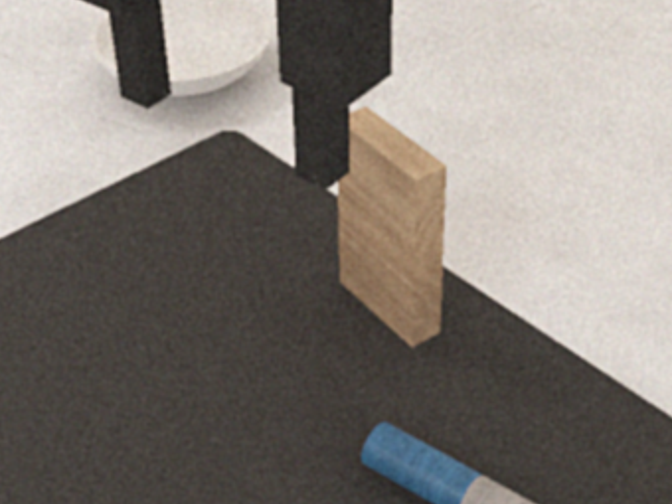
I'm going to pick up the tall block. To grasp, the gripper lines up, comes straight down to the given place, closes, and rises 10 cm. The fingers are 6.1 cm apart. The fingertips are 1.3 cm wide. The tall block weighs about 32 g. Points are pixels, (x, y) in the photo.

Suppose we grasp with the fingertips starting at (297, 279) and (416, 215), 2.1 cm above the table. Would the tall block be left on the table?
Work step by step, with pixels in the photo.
Way in: clear.
The fingers overlap it by 5.9 cm from their tips.
Width at the pads: 1.3 cm
Once gripped, the pads press on it head-on.
Weight: about 32 g
Center of mass: (389, 228), 1.7 cm horizontally from the middle of where it's gripped
The pads can hold that.
Answer: No
